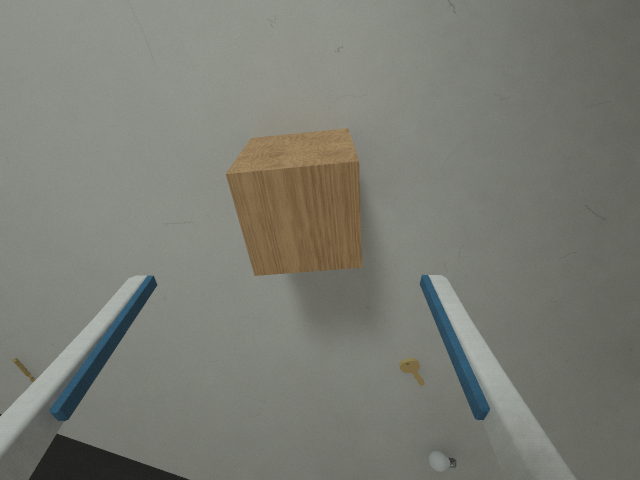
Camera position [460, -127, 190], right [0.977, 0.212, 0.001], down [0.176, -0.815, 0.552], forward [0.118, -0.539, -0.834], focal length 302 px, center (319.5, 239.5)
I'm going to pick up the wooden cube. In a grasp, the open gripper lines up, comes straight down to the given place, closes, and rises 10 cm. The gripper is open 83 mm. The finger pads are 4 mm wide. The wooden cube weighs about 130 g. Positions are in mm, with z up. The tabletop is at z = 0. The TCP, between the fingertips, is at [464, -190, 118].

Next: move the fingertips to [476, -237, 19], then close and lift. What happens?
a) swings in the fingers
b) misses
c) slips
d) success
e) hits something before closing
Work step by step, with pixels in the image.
Open fingertips: [246, 236] and [369, 236]
Their height above the table: 19 mm
Way in: clear.
The fingers overlap it by 41 mm from their tips.
They meet a corner or a slope.
That's too steep for friction to hold.
Answer: c

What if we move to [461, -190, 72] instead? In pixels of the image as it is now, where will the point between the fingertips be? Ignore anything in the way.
[289, 209]

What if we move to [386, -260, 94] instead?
[107, 328]

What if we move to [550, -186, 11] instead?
[437, 184]

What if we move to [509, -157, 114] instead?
[465, 207]

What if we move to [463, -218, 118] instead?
[275, 334]

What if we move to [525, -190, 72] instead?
[427, 235]

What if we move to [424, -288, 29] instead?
[223, 290]

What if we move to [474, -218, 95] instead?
[306, 295]
